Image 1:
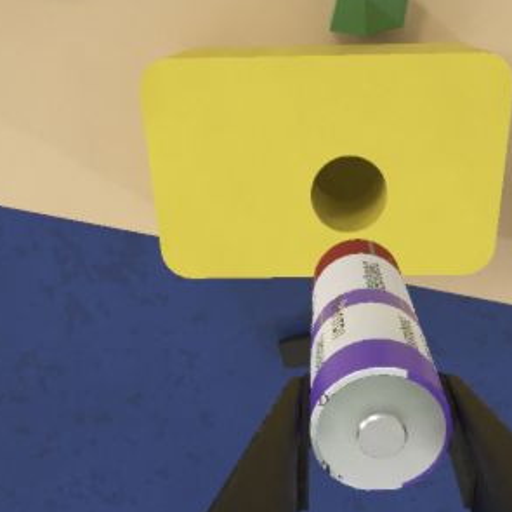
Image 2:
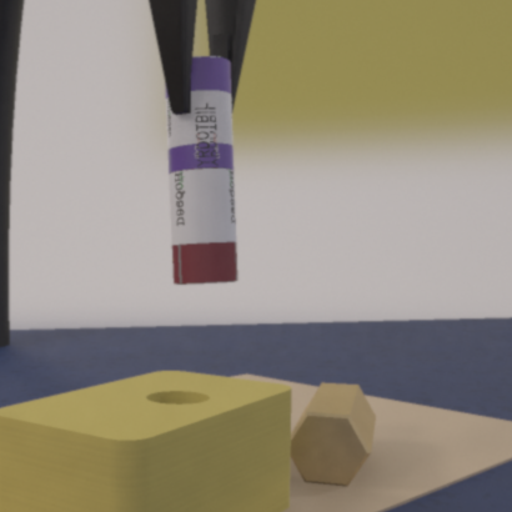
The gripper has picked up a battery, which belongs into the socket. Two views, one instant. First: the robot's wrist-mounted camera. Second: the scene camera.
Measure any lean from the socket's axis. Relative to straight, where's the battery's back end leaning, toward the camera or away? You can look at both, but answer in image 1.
It's leaning toward the camera.
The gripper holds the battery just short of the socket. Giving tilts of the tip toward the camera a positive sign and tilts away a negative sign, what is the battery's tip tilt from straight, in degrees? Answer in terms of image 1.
-3.2°
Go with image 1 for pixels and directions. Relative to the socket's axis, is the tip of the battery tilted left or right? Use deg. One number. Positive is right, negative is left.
-0.7
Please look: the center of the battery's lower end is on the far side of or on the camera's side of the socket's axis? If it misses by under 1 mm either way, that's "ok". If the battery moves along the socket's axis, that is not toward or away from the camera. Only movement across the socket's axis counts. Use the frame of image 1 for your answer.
Far side
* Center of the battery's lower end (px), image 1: (356, 281)
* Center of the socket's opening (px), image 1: (348, 195)
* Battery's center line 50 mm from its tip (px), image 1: (371, 373)
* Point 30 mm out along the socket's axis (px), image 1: (353, 226)
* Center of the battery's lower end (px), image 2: (205, 283)
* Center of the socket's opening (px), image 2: (177, 397)
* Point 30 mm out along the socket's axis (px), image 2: (177, 309)
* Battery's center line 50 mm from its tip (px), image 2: (199, 127)
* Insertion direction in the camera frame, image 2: [0.01, 0.99, 0.11]
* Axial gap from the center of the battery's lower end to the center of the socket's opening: 39.3 mm
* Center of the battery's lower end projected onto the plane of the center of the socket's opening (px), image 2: (204, 401)
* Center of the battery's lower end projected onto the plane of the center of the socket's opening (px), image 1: (350, 231)
